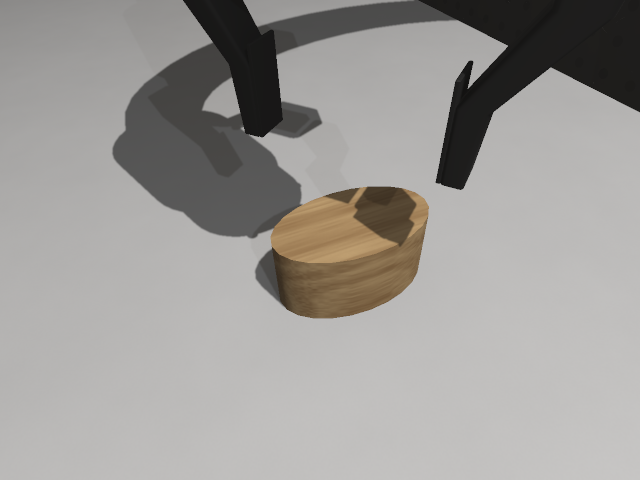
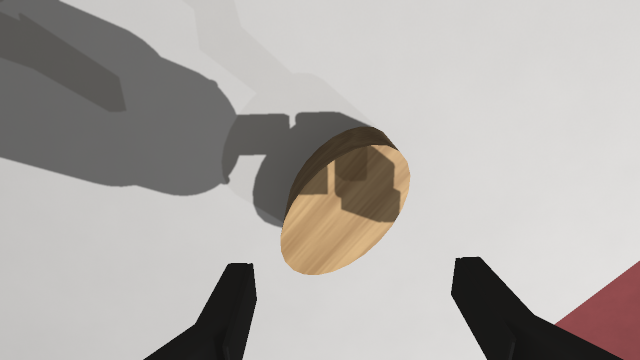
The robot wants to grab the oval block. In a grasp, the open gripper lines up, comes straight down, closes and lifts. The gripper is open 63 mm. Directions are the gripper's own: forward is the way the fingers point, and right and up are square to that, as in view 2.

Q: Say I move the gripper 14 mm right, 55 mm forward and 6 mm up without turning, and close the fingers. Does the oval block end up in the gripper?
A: No

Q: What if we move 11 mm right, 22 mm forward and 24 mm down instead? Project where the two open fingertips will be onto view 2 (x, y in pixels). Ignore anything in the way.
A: [298, 296] and [454, 292]

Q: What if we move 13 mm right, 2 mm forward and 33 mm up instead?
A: [292, 181] and [508, 175]

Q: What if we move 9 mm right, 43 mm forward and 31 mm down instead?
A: [296, 277] and [430, 273]

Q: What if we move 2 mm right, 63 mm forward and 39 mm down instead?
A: [284, 267] and [403, 264]
